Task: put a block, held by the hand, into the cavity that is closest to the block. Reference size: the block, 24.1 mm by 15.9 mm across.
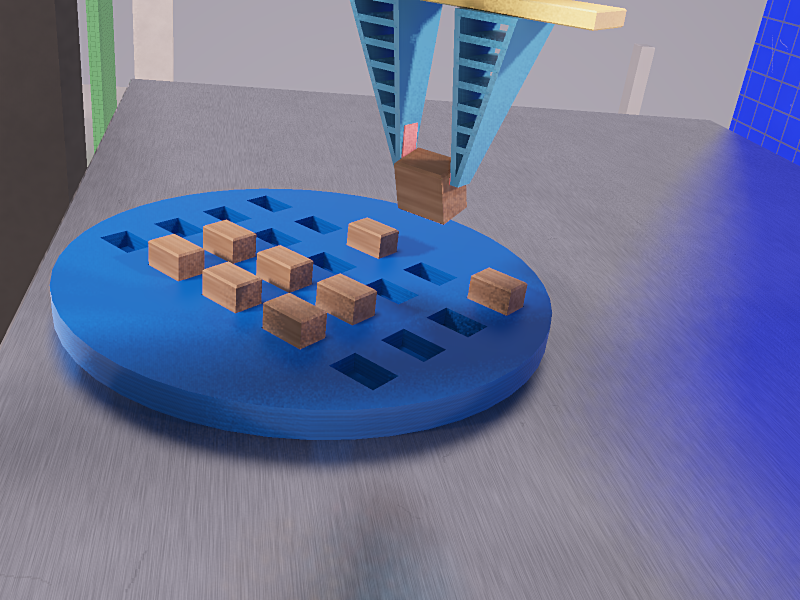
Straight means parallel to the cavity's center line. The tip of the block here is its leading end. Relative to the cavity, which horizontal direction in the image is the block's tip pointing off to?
Right
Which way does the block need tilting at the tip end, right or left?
Left
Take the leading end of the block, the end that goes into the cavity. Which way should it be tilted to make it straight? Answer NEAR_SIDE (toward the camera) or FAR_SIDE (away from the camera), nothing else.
NEAR_SIDE
